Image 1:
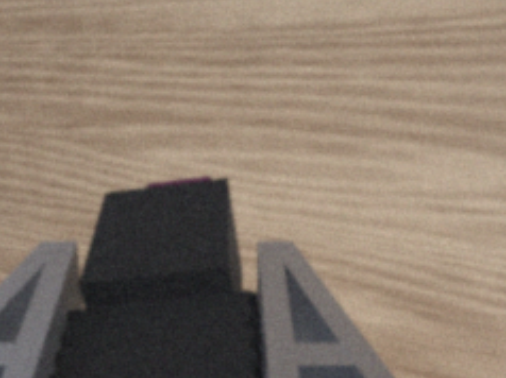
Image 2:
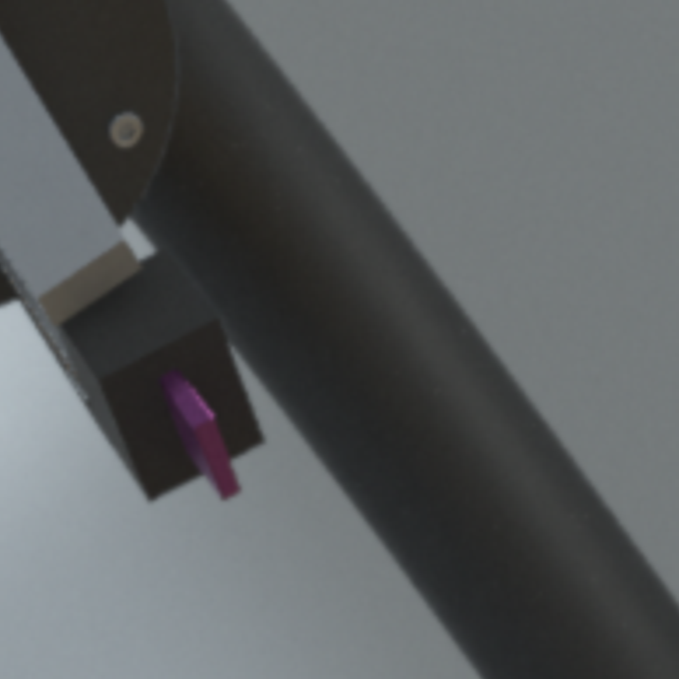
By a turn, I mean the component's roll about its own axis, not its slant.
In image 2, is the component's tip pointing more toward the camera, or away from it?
Toward

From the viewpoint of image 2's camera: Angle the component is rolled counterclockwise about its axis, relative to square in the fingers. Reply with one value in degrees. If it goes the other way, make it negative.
-8

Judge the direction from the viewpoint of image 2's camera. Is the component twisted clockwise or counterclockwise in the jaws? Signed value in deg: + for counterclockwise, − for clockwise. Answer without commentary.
-8

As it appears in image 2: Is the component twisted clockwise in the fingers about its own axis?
Yes

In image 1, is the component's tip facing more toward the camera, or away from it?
Away

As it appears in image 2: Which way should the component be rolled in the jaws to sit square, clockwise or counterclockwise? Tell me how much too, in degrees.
8 deg counterclockwise
